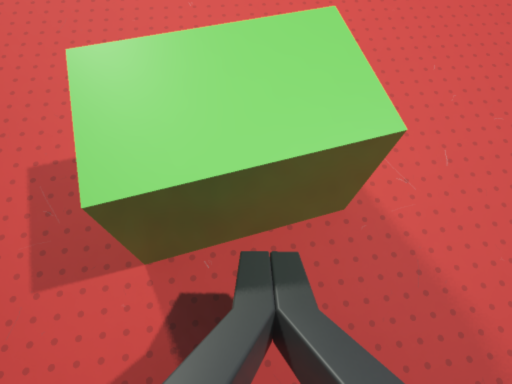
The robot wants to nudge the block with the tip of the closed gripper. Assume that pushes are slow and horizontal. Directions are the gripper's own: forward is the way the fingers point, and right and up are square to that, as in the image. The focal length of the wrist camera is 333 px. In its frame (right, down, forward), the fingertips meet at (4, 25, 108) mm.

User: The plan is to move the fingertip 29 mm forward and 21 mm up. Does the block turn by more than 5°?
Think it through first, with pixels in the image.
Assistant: The push goes from (268, 268) to (267, 170).
In the image, it goes mostly up.
The center of mass is at (232, 145).
The push's line passes right of the center of mass.
Pushing up, right of the center of mass, turns it counterclockwise.
Answer: Yes.

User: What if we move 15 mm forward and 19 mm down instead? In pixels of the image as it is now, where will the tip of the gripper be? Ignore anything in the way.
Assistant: (263, 278)

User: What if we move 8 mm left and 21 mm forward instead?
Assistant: (244, 230)

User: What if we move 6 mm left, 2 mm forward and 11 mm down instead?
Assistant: (249, 289)
